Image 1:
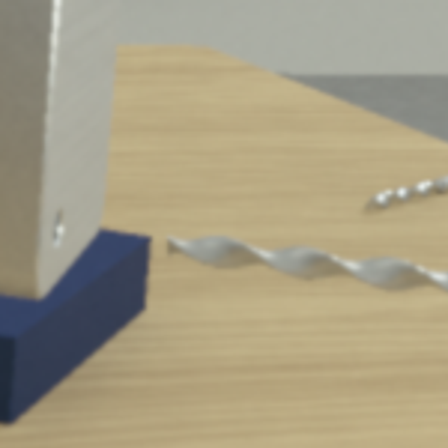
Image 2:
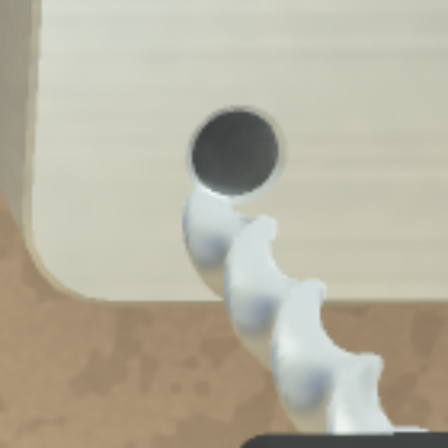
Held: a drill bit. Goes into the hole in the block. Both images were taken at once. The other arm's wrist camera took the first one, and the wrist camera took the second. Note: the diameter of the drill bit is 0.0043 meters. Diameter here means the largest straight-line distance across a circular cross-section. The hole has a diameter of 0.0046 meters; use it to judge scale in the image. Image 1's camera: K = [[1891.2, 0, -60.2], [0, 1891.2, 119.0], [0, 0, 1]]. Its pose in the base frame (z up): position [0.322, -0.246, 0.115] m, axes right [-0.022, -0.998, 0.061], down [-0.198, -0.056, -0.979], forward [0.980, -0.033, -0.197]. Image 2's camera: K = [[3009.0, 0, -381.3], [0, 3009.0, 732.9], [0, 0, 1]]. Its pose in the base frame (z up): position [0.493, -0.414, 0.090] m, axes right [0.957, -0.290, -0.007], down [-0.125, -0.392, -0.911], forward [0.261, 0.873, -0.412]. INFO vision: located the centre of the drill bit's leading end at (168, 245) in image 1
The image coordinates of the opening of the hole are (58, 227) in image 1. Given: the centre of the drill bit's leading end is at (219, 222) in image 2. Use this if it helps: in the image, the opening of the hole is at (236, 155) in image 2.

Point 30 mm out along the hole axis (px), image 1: (281, 256)
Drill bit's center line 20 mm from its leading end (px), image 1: (322, 265)
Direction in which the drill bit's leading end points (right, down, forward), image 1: [-0.96, -0.11, 0.25]
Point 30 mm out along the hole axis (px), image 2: (362, 316)
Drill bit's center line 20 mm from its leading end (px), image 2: (304, 343)
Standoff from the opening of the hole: 16 mm
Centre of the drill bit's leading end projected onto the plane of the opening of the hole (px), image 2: (166, 147)
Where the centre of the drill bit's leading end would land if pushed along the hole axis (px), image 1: (52, 230)
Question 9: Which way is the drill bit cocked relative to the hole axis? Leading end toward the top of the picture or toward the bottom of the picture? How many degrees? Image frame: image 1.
0 degrees
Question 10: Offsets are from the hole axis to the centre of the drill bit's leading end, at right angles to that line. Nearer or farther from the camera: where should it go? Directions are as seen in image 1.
farther
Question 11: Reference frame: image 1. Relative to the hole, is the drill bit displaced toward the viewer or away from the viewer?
Toward the viewer
